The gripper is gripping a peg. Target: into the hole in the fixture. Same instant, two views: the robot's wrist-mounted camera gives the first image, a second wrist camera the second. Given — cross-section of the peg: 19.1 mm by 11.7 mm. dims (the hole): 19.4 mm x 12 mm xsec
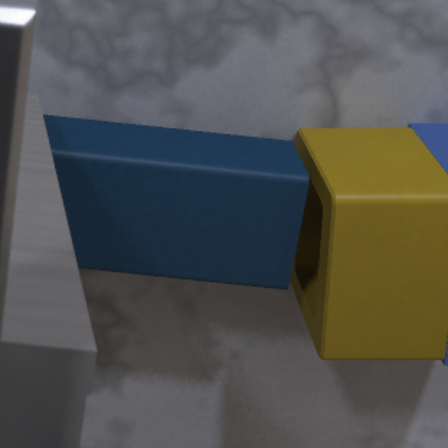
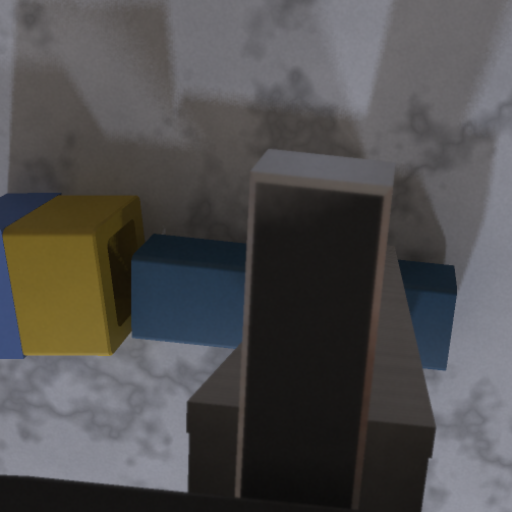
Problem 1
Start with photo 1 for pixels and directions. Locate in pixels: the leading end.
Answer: (288, 213)
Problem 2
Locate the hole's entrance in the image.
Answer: (307, 239)
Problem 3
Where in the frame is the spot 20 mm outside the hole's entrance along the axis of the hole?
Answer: (174, 240)
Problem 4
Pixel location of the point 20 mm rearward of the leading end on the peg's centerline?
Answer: (157, 199)
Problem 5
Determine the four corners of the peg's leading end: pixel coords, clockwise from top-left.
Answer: (290, 137), (310, 178), (287, 293), (269, 245)
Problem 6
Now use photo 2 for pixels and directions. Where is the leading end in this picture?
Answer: (143, 284)
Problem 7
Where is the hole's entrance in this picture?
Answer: (126, 271)
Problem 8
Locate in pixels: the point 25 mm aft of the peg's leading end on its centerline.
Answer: (261, 297)
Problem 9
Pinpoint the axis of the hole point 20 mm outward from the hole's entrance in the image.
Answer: (221, 271)
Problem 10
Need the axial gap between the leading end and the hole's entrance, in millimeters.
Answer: 2.8
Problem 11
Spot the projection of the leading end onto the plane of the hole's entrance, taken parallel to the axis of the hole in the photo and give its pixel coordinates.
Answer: (131, 284)
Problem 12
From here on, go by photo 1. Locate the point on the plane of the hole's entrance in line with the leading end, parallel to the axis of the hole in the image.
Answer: (307, 213)
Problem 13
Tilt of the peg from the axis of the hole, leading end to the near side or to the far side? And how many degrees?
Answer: 4° to the far side
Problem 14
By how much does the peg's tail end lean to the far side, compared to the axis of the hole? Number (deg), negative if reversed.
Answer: -4
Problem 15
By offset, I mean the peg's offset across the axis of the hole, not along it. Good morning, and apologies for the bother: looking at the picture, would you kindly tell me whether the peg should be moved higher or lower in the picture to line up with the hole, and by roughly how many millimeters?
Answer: Lower, by 3.7 mm
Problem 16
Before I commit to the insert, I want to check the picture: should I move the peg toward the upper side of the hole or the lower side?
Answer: Move it toward the lower side in the picture.
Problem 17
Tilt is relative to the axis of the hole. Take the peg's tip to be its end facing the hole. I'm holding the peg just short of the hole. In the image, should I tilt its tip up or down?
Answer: Up
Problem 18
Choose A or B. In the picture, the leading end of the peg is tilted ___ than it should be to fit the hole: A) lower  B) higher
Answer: A
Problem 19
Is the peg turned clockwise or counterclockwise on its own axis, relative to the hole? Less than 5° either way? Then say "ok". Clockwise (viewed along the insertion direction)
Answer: ok
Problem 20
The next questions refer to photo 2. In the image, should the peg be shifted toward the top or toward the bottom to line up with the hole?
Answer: Toward the top
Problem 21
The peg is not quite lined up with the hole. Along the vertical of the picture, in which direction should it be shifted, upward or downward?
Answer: Upward
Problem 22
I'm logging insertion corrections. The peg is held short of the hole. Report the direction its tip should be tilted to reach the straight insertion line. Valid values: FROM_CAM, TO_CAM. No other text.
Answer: FROM_CAM
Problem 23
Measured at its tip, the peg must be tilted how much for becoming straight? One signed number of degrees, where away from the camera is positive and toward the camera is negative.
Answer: +4°
